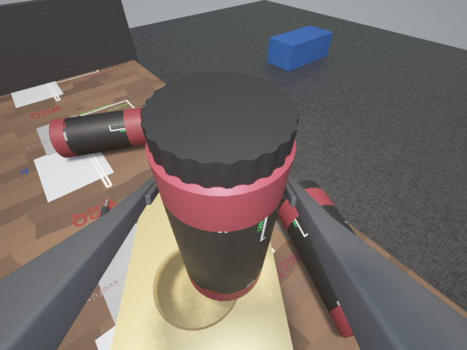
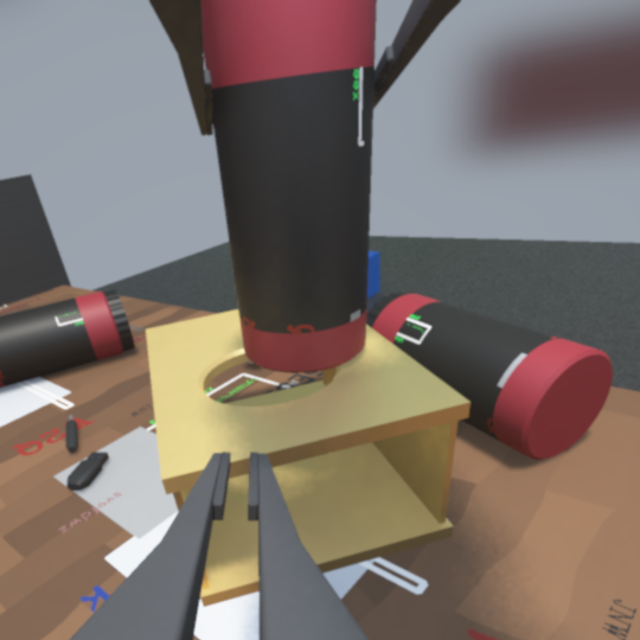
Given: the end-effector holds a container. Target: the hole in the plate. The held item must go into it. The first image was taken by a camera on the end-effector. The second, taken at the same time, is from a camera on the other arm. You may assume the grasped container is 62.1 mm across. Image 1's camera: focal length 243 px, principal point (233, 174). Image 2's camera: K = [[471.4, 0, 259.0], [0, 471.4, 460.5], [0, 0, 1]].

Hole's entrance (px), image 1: (197, 279)
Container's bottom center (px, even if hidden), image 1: (224, 261)
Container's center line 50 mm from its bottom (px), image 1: (223, 232)
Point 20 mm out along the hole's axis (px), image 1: (194, 269)
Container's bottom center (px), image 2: (304, 346)
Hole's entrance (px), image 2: (268, 370)
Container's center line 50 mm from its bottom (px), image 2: (298, 243)
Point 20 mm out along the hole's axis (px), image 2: (263, 331)
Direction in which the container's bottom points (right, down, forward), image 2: [0.11, 0.79, 0.61]
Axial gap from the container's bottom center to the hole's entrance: 3.0 mm
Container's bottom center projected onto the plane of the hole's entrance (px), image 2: (304, 352)
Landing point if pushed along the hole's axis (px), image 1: (224, 262)
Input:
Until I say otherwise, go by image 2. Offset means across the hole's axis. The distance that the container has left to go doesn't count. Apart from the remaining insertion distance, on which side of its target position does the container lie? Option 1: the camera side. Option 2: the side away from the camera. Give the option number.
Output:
2
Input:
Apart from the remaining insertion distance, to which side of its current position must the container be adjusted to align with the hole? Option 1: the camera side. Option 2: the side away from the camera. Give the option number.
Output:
1
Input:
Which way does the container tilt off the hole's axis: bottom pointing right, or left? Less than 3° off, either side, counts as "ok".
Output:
ok
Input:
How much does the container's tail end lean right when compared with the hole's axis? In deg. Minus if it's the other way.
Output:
2
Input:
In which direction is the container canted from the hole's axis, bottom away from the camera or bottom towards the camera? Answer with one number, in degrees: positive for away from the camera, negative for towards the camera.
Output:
2
